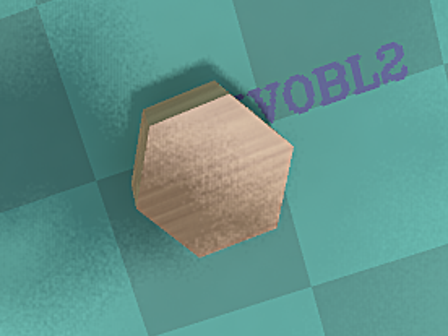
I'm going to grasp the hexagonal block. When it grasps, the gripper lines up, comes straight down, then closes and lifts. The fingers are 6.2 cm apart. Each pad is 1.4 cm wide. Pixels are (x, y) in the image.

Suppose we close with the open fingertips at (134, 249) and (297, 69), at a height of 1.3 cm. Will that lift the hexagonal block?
Yes.
